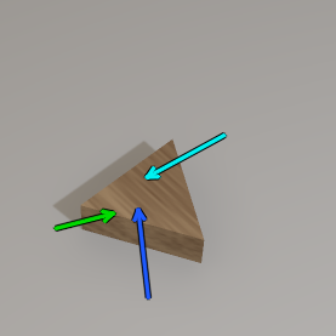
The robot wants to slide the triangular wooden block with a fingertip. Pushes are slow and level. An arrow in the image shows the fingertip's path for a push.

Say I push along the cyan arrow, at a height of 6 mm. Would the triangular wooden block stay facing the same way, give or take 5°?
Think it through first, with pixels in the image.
The push goes from (224, 135) to (147, 177).
In the image, it goes mostly left.
The center of mass is at (151, 205). Projected to the push's height, it's at (151, 211).
The push's line passes above the center of mass.
Pushing left, above the center of mass, turns it counterclockwise.
Answer: No.
